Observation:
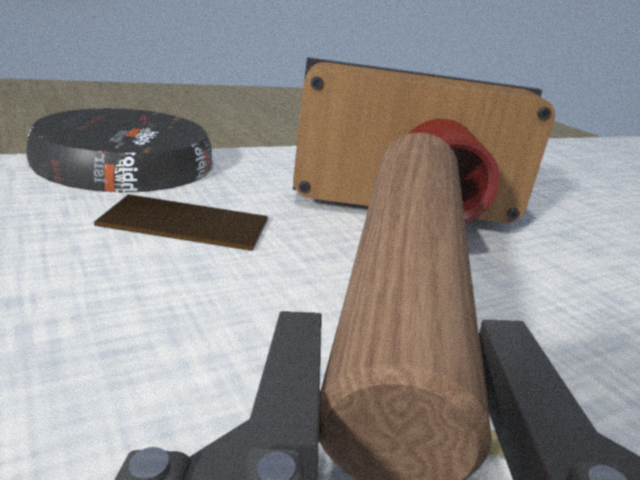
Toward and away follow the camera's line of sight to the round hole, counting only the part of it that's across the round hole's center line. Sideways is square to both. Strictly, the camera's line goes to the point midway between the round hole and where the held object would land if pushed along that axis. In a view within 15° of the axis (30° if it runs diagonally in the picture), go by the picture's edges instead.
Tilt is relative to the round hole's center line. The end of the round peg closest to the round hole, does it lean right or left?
It leans right.
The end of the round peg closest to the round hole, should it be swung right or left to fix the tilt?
It should be swung left.
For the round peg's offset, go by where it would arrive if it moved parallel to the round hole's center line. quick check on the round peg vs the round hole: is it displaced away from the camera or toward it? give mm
toward the camera, 16 mm
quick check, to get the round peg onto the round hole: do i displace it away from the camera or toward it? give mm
away from the camera, 16 mm
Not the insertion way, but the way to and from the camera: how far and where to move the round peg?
16 mm farther from the camera
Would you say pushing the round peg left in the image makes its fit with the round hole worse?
Yes
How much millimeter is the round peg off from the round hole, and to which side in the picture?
8 mm to the left
